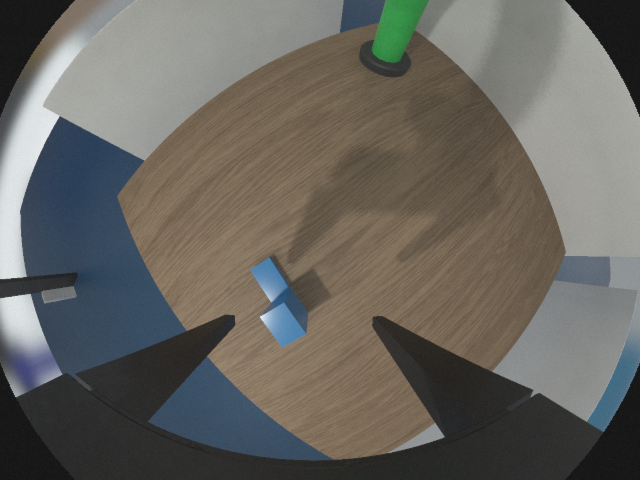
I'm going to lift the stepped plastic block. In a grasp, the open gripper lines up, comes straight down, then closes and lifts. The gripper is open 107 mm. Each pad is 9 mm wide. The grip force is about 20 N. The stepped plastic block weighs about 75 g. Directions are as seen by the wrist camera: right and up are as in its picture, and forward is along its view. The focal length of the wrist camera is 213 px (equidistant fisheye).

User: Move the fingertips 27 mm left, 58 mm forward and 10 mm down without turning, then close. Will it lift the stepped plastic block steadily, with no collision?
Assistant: Yes
